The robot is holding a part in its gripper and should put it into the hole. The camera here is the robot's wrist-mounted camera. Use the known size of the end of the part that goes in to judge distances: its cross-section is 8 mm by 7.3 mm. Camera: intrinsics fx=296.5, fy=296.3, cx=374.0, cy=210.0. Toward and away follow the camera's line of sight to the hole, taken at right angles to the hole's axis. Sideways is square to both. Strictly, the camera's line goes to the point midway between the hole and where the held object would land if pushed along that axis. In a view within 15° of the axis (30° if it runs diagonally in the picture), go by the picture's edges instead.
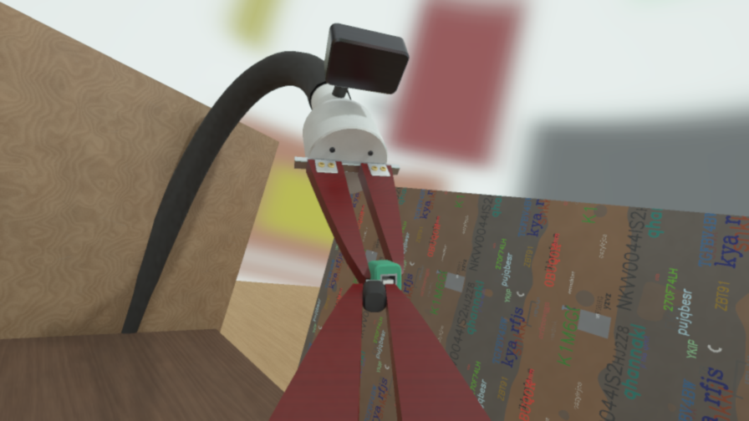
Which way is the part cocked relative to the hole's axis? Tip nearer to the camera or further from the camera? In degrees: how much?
further, 16°
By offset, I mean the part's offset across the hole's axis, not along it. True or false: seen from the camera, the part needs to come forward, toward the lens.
False
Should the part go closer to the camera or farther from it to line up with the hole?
Farther
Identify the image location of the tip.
[373, 286]
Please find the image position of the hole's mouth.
[388, 282]
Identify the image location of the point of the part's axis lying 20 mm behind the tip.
[374, 294]
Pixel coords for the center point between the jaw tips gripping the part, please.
[373, 290]
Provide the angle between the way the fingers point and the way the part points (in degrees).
16°
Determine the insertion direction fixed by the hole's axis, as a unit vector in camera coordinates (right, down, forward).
[-0.33, 0.02, 0.94]
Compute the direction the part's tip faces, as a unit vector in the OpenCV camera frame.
[-0.02, 0.05, 1.00]
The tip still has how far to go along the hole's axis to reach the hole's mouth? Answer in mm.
1.4 mm
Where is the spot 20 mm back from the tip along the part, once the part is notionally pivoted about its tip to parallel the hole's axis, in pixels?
[386, 295]
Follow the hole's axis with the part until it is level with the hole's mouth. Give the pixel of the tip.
[372, 285]
